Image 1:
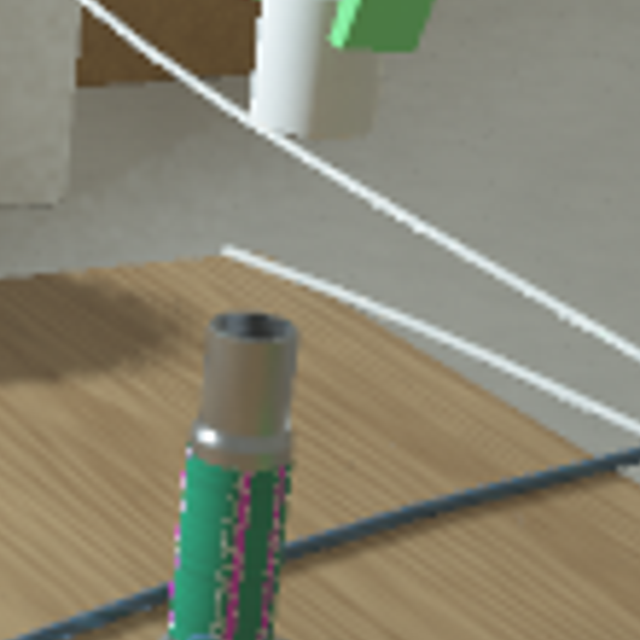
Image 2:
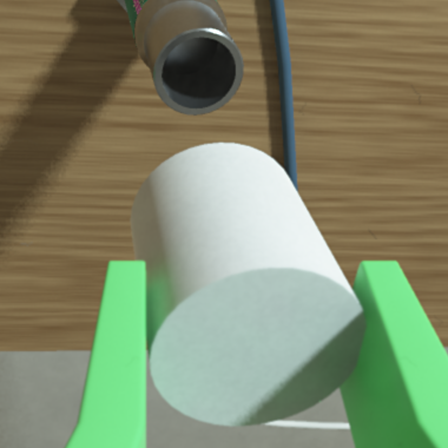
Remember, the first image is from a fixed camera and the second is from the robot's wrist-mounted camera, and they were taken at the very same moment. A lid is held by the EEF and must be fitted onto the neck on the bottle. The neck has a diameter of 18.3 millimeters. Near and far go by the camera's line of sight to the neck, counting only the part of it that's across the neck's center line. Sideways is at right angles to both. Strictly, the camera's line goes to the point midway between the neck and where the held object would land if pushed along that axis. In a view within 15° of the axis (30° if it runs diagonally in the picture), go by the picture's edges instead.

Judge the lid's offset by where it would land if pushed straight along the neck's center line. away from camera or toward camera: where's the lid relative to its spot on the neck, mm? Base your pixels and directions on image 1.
toward camera, 1 mm
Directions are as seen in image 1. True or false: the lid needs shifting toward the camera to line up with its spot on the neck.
False
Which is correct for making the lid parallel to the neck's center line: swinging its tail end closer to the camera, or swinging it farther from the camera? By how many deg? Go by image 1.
0°
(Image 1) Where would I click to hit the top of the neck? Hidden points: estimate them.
[254, 326]
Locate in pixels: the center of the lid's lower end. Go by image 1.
[312, 121]
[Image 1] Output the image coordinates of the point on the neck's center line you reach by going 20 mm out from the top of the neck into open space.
[264, 231]
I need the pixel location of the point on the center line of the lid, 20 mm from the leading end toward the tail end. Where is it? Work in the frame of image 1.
[324, 20]
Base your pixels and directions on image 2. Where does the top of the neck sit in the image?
[199, 74]
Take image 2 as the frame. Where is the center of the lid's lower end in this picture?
[213, 215]
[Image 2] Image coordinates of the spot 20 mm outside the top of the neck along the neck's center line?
[218, 116]
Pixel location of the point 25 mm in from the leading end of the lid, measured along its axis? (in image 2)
[253, 337]
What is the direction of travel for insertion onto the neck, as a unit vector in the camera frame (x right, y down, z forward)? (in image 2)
[-0.10, -0.54, 0.84]
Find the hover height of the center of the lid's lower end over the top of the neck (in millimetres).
44 mm
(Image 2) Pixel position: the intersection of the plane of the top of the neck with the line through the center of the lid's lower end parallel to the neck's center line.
[173, 96]
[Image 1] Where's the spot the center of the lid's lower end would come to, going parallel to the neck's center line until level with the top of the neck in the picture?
[288, 331]
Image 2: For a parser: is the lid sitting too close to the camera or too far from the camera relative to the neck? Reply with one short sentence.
It is too far from the camera.
